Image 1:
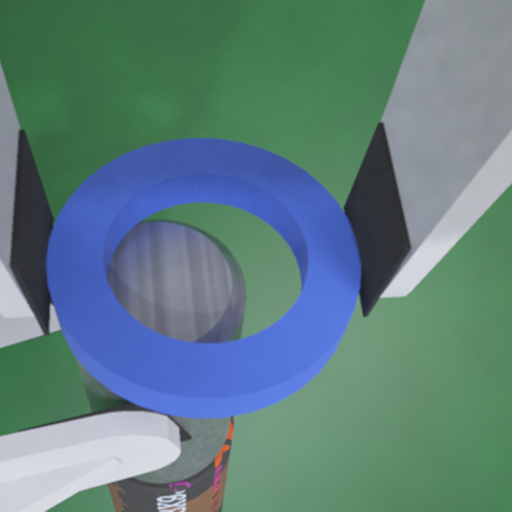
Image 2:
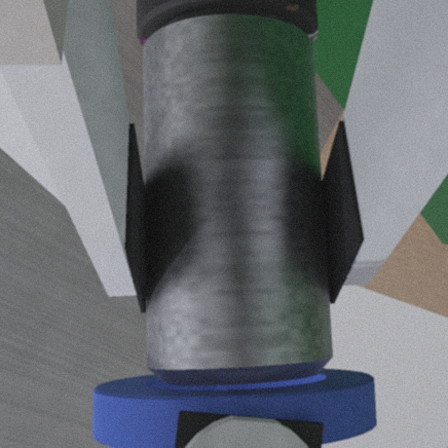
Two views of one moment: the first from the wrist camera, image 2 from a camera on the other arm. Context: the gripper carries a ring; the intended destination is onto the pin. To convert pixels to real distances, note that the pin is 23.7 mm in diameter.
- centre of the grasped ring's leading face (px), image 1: (205, 277)
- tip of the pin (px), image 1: (155, 282)
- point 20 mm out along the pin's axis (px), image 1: (147, 178)
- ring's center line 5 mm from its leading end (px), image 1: (206, 255)
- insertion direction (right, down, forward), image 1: [-0.08, 0.59, 0.81]
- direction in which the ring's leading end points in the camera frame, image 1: [-0.09, 0.57, 0.82]
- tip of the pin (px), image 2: (241, 377)
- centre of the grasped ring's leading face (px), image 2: (236, 379)
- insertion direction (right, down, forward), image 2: [-0.05, -0.98, 0.18]
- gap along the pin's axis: 0.7 mm
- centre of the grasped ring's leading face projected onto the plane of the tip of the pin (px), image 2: (236, 373)
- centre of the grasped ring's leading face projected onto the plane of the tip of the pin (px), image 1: (205, 281)

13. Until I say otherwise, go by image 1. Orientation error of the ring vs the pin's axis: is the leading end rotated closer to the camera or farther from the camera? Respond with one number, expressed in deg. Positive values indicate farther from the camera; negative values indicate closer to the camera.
1

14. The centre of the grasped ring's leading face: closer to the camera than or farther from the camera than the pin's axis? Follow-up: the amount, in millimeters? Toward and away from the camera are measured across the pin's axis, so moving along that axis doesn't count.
farther, 0.1 mm

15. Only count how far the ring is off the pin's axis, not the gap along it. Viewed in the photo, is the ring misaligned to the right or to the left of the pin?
Right

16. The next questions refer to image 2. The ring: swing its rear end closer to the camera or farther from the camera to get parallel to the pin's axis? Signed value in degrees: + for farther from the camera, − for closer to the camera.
-1
